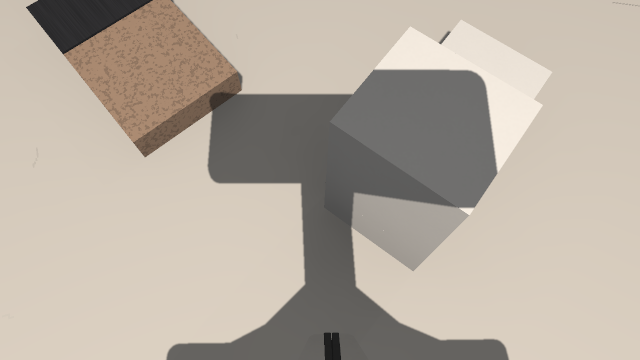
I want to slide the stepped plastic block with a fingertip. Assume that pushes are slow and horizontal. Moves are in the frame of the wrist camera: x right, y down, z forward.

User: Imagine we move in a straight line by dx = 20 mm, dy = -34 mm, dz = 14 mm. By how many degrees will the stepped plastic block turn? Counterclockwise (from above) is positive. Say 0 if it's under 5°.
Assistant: 0

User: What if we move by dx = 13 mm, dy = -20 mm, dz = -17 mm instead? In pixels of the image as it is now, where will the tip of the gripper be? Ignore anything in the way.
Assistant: (404, 263)
